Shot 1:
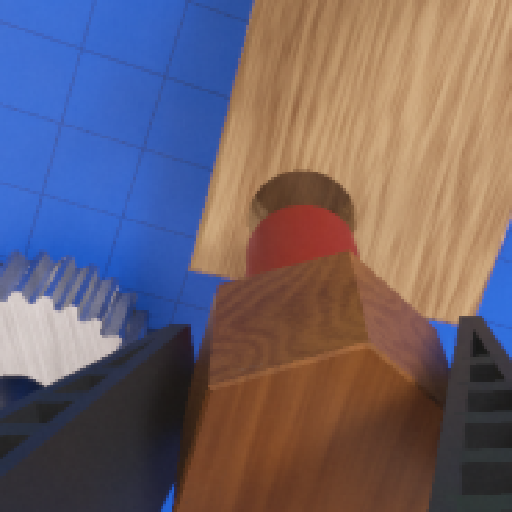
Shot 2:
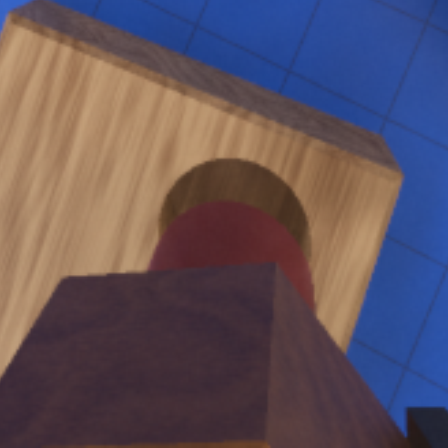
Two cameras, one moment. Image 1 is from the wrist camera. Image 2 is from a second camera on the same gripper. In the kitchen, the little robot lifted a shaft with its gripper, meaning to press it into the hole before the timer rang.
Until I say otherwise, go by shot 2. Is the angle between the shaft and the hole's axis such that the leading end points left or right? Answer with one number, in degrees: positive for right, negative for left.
+3
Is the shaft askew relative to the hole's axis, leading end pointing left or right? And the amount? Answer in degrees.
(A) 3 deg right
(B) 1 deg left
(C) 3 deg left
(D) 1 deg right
A
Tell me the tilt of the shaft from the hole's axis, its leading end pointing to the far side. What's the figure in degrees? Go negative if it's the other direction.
0
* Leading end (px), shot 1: (302, 255)
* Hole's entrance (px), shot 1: (302, 220)
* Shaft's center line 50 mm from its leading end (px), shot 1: (316, 395)
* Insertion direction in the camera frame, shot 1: [-0.17, -0.38, 0.91]
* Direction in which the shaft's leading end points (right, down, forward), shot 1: [-0.22, -0.37, 0.90]
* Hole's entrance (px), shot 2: (233, 237)
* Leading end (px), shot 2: (230, 286)
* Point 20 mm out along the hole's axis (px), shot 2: (230, 293)
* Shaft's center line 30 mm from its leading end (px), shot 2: (209, 411)
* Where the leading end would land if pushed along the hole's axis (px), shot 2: (233, 237)
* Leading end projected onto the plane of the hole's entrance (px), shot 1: (302, 220)
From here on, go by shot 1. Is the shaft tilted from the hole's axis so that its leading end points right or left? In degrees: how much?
Left, 3 deg
